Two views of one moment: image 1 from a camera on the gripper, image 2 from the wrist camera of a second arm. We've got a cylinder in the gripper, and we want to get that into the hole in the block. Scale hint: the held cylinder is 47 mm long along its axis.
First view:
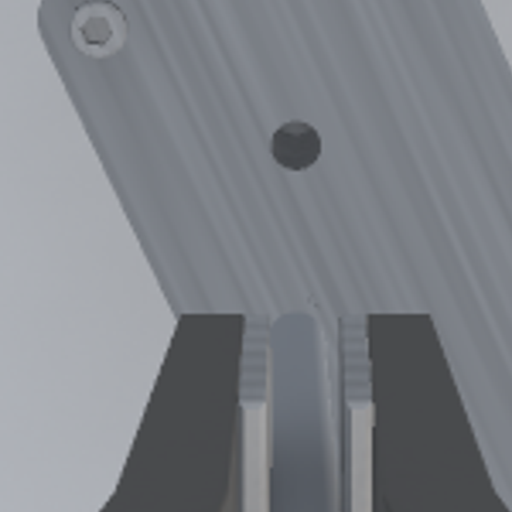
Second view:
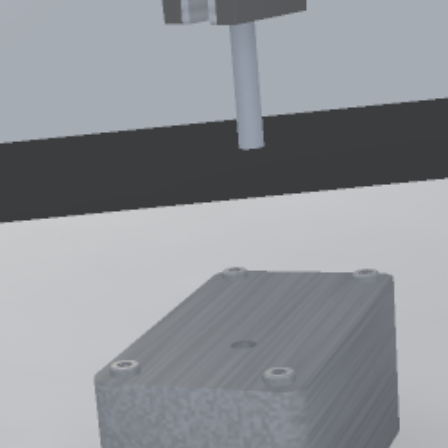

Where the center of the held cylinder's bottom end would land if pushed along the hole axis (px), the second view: [264, 336]
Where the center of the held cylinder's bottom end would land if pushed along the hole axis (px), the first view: [295, 203]

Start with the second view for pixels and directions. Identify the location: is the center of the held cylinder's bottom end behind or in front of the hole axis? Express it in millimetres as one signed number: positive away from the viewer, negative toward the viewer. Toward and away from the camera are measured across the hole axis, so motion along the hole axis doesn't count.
4.3
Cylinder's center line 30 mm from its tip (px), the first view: [304, 501]
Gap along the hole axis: 37.0 mm
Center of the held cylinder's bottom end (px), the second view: [251, 146]
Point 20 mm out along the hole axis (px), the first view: [296, 206]
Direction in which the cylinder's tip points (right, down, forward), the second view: [0.11, 0.96, 0.27]
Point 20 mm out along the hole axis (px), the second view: [236, 242]
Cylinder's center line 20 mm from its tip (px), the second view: [243, 37]
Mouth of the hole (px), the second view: [243, 344]
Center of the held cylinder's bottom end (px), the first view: [296, 339]
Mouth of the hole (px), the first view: [296, 145]
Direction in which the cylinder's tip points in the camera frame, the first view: [-0.02, -0.19, 0.98]
